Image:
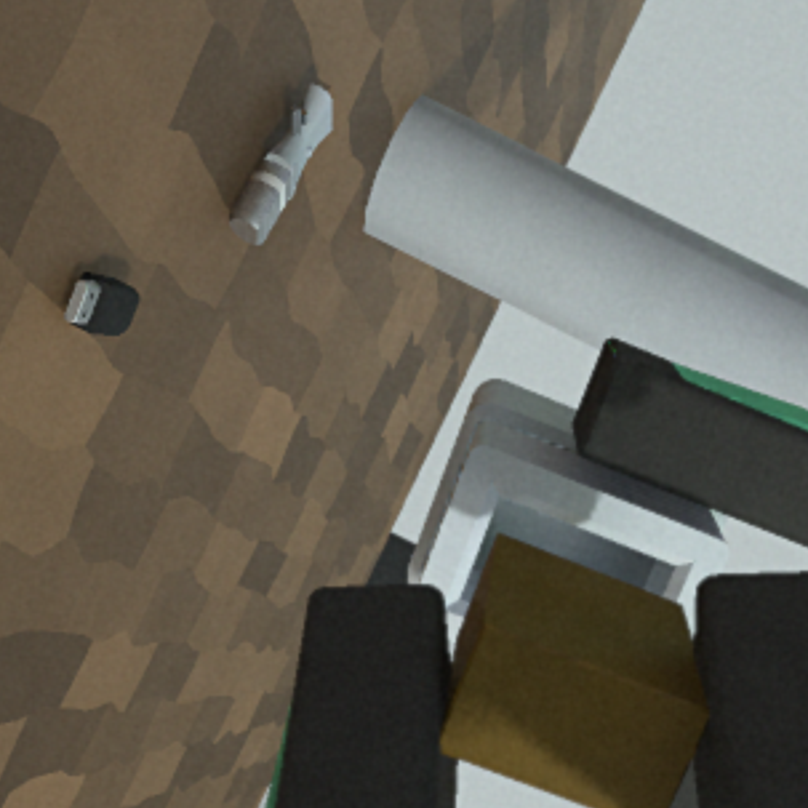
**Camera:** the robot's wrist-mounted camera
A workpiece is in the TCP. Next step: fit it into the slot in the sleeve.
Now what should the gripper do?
It's lined up and straight, so push it straight in.
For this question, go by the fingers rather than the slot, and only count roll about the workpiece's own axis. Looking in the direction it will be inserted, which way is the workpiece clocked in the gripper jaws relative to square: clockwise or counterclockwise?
Clockwise
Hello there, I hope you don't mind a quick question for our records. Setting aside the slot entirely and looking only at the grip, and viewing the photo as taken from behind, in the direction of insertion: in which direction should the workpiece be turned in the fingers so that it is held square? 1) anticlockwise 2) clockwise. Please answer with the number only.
1
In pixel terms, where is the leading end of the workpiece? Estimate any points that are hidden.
(569, 619)
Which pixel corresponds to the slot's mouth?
(567, 585)
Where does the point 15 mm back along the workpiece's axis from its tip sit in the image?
(570, 670)
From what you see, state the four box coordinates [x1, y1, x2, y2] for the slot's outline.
[458, 498, 677, 669]
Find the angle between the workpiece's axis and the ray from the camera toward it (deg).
15
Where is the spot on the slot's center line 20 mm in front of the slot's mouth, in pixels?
(569, 644)
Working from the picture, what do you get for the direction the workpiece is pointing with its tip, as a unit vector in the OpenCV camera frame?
[0.00, -0.35, 0.94]
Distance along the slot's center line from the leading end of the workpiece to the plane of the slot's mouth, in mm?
Unclear when looking along the axis: roughly 6 to 22 mm. A side view would settle it.
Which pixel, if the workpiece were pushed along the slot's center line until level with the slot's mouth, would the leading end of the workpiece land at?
(568, 585)
